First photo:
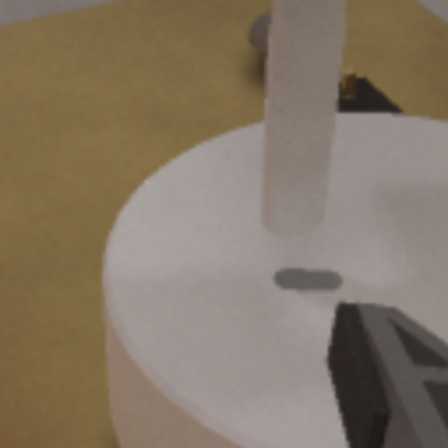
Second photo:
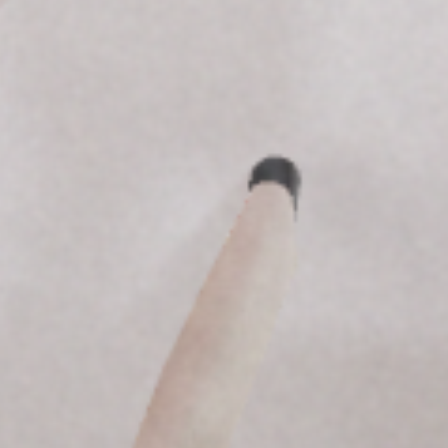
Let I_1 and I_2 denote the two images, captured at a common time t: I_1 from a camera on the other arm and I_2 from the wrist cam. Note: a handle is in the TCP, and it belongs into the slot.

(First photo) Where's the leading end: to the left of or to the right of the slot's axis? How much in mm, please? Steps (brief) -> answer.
Leading end at (292, 230), slot at (308, 279)
Gap along the axis ≈ 12.3 mm
Pushed straight in, it lands at (289, 277)
Its miss has a component of 19.1 px to the left
Scale that way ≈ 4.89 px/mm
Offset = 19.1 / 4.89 = 3.9 mm
=> 3.9 mm left
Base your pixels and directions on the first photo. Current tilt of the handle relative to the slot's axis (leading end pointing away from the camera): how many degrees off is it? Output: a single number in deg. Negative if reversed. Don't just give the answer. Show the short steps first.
Leading end at (292, 230)
50 mm back along its center line: (306, 33)
If it were straight, that would be at (306, 8)
The difference has a component of 21.4 px nearer to the camera
At about 2.73 px/mm, that's 21.4 / 2.73 = 7.8 mm
Its rear end leans asin(7.8 / 50) = 9° that way, so its leading end points further from the camera
=> 9
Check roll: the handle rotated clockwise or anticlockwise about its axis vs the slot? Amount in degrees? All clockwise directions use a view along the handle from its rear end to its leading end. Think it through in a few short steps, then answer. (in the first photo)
Across its leading end, its midline runs from (273, 233) to (311, 228)
Matched to the slot, that would run from (272, 230) to (311, 231)
So it's rolled about 13° anticlockwise
=> 13° anticlockwise
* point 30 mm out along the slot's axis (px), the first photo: (317, 160)
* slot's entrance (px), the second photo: (271, 206)
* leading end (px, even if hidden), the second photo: (277, 219)
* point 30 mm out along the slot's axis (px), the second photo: (266, 314)
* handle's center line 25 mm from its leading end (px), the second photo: (239, 308)
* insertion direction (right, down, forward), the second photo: [0.01, -0.56, 0.83]
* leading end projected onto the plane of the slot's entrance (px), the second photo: (279, 180)
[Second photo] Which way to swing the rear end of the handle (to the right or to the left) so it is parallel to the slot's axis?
right
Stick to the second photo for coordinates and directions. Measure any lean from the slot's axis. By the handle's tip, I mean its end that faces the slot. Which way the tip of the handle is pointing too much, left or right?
It points too much to the right.
